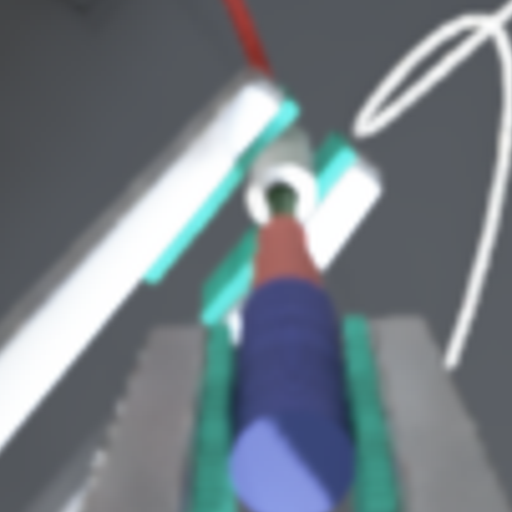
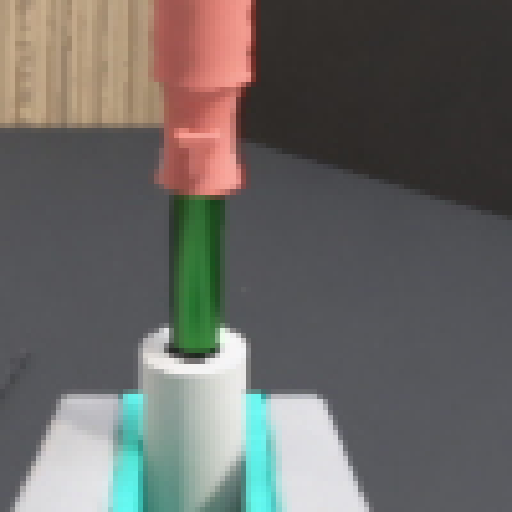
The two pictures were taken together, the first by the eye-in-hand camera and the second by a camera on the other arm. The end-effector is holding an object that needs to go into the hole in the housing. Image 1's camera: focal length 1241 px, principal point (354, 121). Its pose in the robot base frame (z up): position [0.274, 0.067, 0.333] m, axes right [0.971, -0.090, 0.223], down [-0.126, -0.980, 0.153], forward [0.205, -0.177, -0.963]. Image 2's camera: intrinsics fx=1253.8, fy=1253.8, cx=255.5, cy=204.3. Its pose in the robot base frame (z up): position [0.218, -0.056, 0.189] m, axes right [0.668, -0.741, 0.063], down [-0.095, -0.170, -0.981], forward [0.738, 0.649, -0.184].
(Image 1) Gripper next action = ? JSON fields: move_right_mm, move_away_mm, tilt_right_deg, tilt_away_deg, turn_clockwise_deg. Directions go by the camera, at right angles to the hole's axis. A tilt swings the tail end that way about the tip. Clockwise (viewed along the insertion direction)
{"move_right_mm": 0.0, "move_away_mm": -0.2, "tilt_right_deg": 0, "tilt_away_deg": 0, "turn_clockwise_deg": 0}
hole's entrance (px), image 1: (282, 197)
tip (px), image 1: (282, 200)
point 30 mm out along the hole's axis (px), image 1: (284, 277)
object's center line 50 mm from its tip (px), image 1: (288, 353)
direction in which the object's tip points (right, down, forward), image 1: [-0.07, -0.28, 0.96]
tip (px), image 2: (194, 339)
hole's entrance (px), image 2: (193, 348)
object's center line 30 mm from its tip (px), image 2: (200, 27)
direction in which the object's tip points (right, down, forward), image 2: [-0.03, 0.93, 0.37]
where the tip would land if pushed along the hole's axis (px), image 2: (194, 349)
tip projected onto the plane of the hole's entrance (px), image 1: (282, 198)
